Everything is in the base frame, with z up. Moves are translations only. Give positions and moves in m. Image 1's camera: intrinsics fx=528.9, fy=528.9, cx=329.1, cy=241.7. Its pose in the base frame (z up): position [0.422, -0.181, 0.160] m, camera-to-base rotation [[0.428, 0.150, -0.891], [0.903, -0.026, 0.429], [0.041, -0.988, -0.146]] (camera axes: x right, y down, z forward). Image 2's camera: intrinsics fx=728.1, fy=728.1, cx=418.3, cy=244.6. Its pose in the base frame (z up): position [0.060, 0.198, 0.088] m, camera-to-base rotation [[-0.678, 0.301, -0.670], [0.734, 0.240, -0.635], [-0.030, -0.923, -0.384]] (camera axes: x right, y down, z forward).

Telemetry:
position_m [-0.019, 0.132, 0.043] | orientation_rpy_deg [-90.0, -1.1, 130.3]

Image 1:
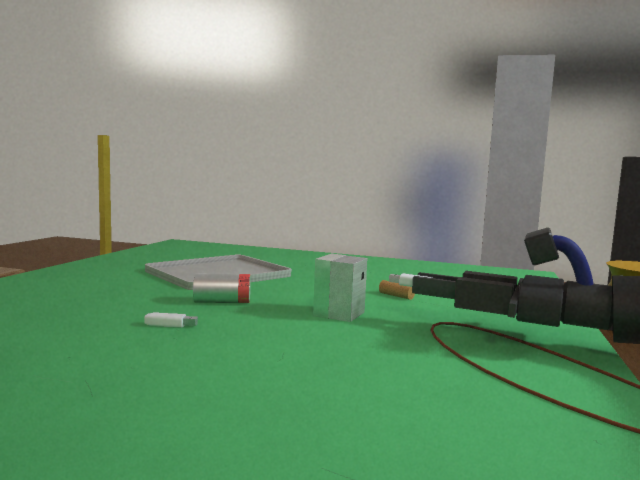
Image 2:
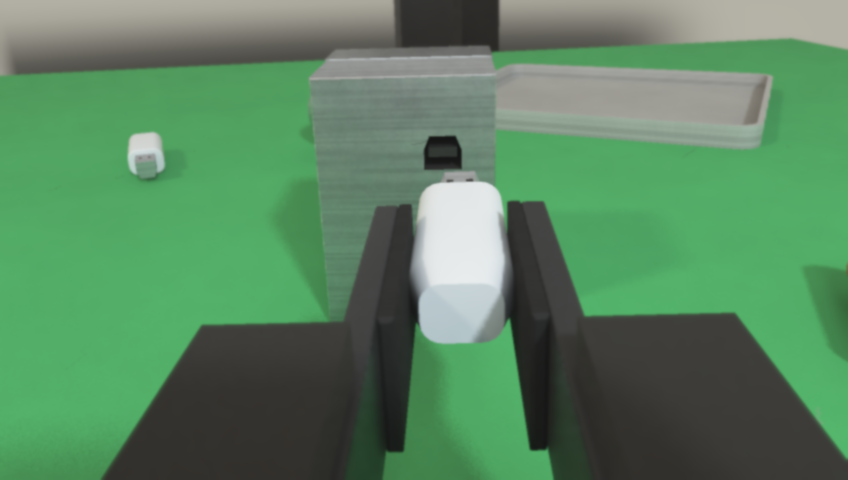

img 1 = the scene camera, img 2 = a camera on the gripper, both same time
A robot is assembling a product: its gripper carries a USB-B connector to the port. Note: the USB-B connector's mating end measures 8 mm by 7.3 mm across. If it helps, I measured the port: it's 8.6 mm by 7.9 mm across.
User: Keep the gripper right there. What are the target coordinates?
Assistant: [-0.019, 0.132, 0.043]
